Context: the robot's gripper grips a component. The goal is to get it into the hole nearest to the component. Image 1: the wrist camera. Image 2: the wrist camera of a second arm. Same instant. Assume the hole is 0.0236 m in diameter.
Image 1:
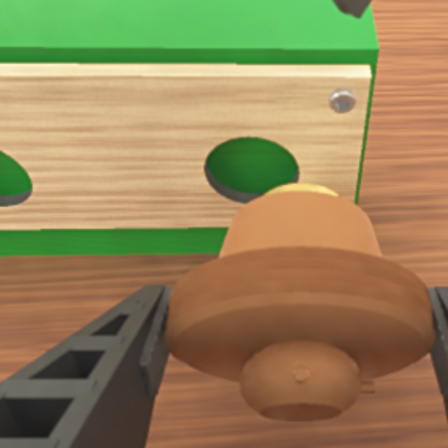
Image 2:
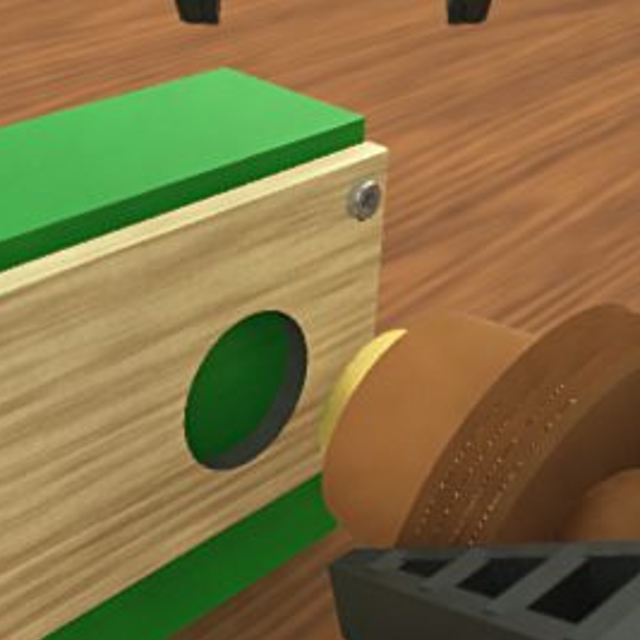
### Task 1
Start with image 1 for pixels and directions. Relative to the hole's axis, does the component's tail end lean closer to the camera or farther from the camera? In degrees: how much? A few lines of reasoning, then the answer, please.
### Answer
Leading end at [301, 210]
30 mm back along its center line: [301, 330]
If it were straight, that would be at [304, 324]
The difference has a component of 6.9 px farther from the camera
At about 2.3 px/mm, that's 6.9 / 2.3 = 3.0 mm
Its tail end leans asin(3.0 / 30) = 6° that way, so its leading end points closer to the camera
Final answer: Farther, 6°
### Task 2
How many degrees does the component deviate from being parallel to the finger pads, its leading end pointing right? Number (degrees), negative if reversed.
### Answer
0
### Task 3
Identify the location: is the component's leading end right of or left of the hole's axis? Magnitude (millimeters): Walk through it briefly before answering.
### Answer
Leading end at [301, 210], hole at [252, 173]
Gap along the axis ≈ 11.8 mm
Pushed straight in, it lands at [300, 174]
Its miss has a component of 48.2 px right
Scale that way ≈ 4.04 px/mm
Offset = 48.2 / 4.04 = 11.9 mm
Final answer: Right, 11.9 mm
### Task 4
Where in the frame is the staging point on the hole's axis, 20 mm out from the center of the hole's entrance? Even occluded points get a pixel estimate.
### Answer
[248, 237]
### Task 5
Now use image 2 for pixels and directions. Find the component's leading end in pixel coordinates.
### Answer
[371, 397]
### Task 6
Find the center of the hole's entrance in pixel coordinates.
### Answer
[248, 392]
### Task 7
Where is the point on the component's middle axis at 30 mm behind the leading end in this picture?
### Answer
[546, 512]
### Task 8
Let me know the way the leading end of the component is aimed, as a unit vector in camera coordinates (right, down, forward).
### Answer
[-0.72, -0.50, 0.48]
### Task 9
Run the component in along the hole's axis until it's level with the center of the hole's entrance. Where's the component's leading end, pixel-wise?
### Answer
[308, 364]
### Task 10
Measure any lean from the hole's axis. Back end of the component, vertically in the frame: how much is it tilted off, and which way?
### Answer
5°, down
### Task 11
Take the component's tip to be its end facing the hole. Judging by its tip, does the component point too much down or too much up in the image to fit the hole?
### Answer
up
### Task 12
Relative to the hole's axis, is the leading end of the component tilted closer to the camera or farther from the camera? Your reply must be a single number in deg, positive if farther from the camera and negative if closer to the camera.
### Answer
-3
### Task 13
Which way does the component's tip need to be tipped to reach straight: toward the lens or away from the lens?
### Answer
Away from the lens, by 3°.
